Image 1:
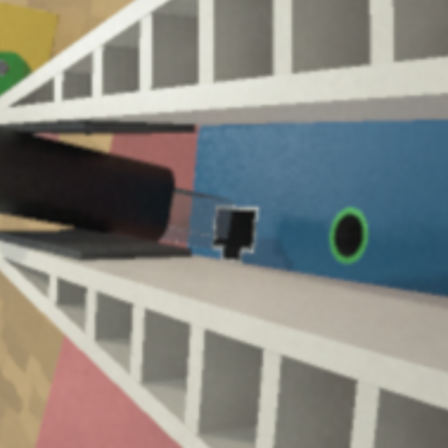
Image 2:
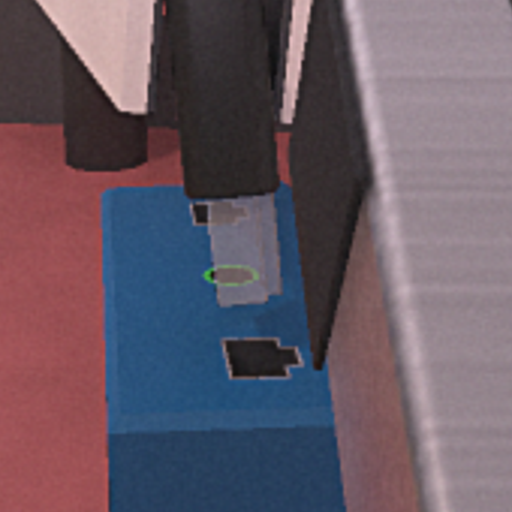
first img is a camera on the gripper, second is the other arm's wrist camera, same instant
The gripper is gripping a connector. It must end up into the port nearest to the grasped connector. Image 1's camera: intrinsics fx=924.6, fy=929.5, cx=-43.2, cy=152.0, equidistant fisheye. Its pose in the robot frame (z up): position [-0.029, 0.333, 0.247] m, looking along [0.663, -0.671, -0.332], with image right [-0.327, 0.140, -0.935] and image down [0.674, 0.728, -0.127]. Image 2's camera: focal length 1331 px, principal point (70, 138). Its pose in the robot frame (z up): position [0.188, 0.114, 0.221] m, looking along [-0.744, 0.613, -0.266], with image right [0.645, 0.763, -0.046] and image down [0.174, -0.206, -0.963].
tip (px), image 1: (209, 217)
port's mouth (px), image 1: (234, 228)
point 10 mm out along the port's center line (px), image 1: (190, 223)
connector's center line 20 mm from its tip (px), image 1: (121, 198)
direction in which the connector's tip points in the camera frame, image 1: [0.88, 0.20, 0.43]
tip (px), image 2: (240, 293)
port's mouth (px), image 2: (254, 357)
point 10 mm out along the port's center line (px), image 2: (253, 289)
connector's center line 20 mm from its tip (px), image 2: (227, 151)
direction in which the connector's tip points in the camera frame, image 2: [0.11, 0.98, 0.15]
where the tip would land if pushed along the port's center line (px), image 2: (241, 348)
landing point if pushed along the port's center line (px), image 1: (245, 221)

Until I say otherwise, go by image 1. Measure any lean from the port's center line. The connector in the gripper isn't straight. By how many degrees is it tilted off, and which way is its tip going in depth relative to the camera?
6°, tip away from the camera

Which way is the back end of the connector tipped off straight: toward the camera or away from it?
The back end is tipped toward the camera.

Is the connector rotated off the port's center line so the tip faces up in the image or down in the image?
down

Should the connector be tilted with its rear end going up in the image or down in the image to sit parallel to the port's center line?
down

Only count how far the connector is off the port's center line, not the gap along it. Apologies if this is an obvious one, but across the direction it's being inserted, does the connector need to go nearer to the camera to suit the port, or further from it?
further

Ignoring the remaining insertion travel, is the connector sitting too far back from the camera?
No.

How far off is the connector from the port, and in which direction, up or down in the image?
2 mm up

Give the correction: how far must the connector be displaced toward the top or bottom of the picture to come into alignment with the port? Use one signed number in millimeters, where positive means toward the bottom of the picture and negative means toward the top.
+2 mm

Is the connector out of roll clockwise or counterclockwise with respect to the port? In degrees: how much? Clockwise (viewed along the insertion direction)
2° clockwise
